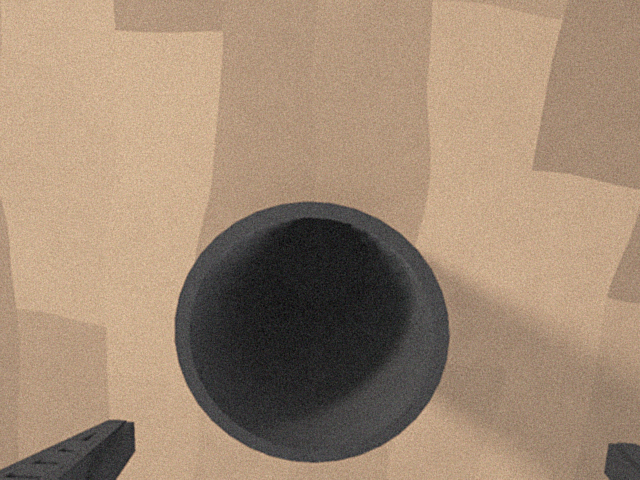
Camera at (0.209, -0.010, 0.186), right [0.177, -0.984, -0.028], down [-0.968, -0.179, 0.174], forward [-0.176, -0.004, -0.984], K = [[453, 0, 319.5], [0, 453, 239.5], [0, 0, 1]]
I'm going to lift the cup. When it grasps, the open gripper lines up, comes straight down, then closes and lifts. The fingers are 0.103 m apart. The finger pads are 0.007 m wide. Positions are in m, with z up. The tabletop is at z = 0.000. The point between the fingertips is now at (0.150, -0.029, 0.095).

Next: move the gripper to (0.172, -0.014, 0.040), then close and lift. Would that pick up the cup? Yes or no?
Yes
